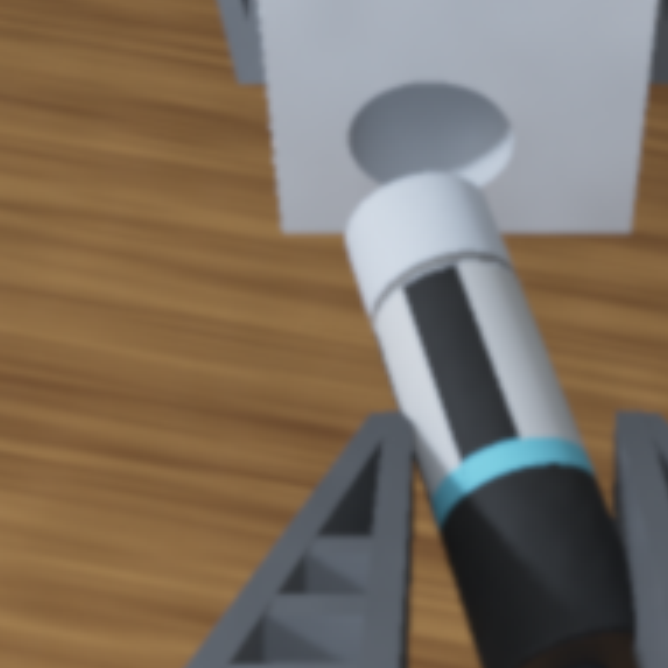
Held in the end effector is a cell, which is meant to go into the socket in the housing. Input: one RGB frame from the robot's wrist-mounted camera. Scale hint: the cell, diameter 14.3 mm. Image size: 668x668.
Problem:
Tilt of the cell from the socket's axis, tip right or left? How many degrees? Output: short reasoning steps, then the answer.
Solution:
Tip at [417, 222]
30 mm back along its center line: [505, 472]
If it were straight, that would be at [411, 484]
The difference has a component of 94.0 px right
At about 11.6 px/mm, that's 94.0 / 11.6 = 8.1 mm
Its back end leans asin(8.1 / 30) = 16° that way, so its tip points left
Answer: left, 16°

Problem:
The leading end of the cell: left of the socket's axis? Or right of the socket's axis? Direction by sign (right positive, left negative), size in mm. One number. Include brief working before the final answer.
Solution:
Tip at [417, 222], socket at [430, 141]
Gap along the axis ≈ 12.0 mm
Pushed straight in, it lands at [418, 133]
Its miss has a component of 12.1 px left
Scale that way ≈ 9.78 px/mm
Offset = 12.1 / 9.78 = 1.2 mm
Answer: -1.2

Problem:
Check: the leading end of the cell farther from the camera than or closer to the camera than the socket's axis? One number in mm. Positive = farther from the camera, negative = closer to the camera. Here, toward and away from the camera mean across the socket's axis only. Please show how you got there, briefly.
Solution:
Tip at [417, 222], socket at [430, 141]
Gap along the axis ≈ 12.0 mm
Pushed straight in, it lands at [418, 133]
Its miss has a component of 7.1 px closer to the camera
Scale that way ≈ 6.81 px/mm
Offset = 7.1 / 6.81 = 1.0 mm
Answer: -1.0

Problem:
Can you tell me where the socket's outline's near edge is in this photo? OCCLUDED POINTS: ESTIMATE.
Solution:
[431, 81]

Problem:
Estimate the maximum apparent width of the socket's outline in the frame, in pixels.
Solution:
165 px

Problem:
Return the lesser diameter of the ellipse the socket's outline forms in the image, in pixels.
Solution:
114 px

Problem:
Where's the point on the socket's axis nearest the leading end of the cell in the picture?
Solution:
[429, 229]
